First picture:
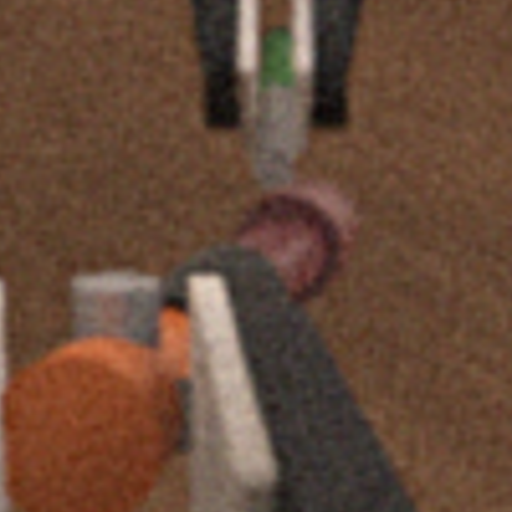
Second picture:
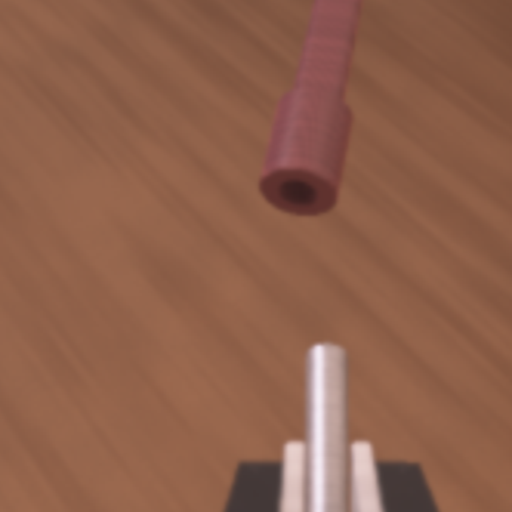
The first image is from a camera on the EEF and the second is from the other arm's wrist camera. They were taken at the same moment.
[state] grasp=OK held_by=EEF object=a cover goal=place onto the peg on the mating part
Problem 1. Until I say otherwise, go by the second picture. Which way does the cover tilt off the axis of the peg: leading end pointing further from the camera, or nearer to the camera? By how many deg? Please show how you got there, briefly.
Leading end at (298, 193)
30 mm back along its center line: (330, 39)
If it were straight, that would be at (300, 45)
The difference has a component of 8.3 px nearer to the camera
At about 4.8 px/mm, that's 8.3 / 4.8 = 1.7 mm
Its tail end leans asin(1.7 / 30) = 3° that way, so its leading end points further from the camera
So: Further, 3 deg

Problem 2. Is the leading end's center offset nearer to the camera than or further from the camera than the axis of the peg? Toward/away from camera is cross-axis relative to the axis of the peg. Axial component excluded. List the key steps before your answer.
Leading end at (298, 193), peg at (326, 355)
Gap along the axis ≈ 29.1 mm
Pushed straight on, it lands at (296, 363)
Its miss has a component of 8.2 px further from the camera
Scale that way ≈ 4.1 px/mm
Offset = 8.2 / 4.1 = 2.0 mm
So: Further

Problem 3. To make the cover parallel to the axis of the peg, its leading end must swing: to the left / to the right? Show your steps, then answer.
Leading end at (298, 193)
30 mm back along its center line: (330, 39)
If it were straight, that would be at (300, 45)
The difference has a component of 30.7 px to the right
At about 6.41 px/mm, that's 30.7 / 6.41 = 4.8 mm
Its tail end leans asin(4.8 / 30) = 9° that way, so its leading end points to the left
So: Right

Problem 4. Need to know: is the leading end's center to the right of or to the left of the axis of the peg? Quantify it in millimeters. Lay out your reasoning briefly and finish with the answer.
Leading end at (298, 193), peg at (326, 355)
Gap along the axis ≈ 29.1 mm
Pushed straight on, it lands at (296, 363)
Its miss has a component of 30.7 px to the left
Scale that way ≈ 7.64 px/mm
Offset = 30.7 / 7.64 = 4.0 mm
So: Left, 4.0 mm
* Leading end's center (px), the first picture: (308, 230)
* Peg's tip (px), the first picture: (273, 169)
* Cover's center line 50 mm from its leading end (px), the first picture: (223, 308)
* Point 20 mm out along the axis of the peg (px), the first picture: (272, 198)
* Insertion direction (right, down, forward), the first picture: [0.06, -0.16, 0.98]
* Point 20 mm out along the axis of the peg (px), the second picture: (326, 234)
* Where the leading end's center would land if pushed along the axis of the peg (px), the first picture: (306, 185)
